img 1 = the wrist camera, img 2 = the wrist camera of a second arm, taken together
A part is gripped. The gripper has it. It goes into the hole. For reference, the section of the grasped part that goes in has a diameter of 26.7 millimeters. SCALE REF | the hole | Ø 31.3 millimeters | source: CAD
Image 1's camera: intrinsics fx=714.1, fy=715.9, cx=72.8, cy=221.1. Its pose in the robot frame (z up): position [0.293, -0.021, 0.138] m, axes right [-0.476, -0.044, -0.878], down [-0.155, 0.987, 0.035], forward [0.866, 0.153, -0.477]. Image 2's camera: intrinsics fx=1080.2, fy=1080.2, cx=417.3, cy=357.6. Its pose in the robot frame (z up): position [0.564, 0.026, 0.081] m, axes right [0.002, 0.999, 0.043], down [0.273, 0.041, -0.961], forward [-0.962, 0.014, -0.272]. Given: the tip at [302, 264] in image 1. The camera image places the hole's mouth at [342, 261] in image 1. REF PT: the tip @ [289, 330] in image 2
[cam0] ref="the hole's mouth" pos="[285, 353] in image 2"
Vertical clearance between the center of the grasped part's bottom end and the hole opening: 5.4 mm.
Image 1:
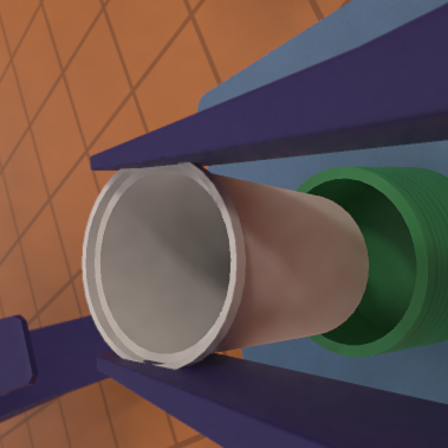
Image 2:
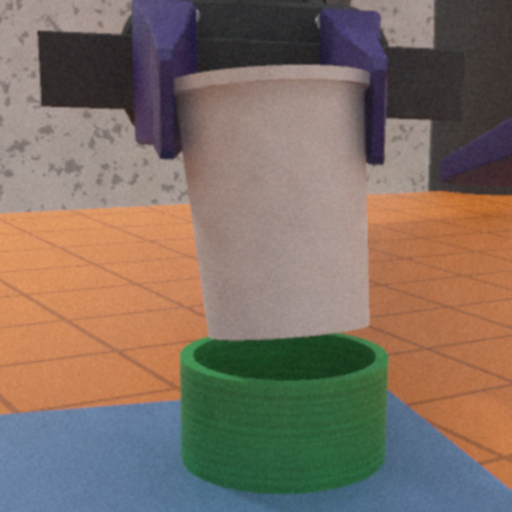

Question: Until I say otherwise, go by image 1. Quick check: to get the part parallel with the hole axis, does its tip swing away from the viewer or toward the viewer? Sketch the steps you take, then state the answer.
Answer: If it were straight, the part would be seen about 44° from end-on
It's seen about 34° from end-on
Its tail end leans 44 - 34 = 10° toward the viewer, so its tip points away from the viewer
Answer: Toward

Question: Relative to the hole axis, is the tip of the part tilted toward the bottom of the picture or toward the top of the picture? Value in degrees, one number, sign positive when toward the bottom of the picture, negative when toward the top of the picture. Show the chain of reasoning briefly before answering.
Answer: Tip at [302, 264]
30 mm back along its center line: [196, 262]
If it were straight, that would be at [175, 275]
The difference has a component of 11.1 px toward the top of the picture
At about 5.99 px/mm, that's 11.1 / 5.99 = 1.9 mm
Its tail end leans asin(1.9 / 30) = 4° that way, so its tip points toward the bottom of the picture
Answer: 4

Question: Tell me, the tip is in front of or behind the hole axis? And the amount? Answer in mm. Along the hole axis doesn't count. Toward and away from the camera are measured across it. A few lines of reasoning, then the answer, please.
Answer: Image 1: tip at [302, 264], hole at [342, 261]
Image 2: tip at [289, 330], hole at [285, 353]
Let g be the gap along the axis, d the offset away from image 1's camera, and s the offset downward in image 1
s ≈ -0.1 mm
In image 1 it looks 7.1 mm out along the axis: 0.66 g + 0.75 d = 7.1
In image 2 it looks 3.9 mm out along the axis: 0.96 g - 0.27 d + 0.04 s = 3.9
Solving: g = 5.4 mm, d = 4.7 mm
Answer: Behind, 4.7 mm
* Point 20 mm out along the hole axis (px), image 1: [262, 268]
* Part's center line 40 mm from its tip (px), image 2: [269, 86]
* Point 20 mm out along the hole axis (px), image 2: [286, 238]
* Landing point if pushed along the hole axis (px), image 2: [289, 361]
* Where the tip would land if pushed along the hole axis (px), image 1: [322, 262]

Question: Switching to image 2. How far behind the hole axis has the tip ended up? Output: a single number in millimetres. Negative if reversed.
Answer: -4.6

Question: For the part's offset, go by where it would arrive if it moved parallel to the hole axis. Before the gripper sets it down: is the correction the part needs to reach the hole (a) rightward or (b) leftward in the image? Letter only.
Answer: b

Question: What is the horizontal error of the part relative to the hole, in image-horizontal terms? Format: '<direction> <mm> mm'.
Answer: right 0.7 mm
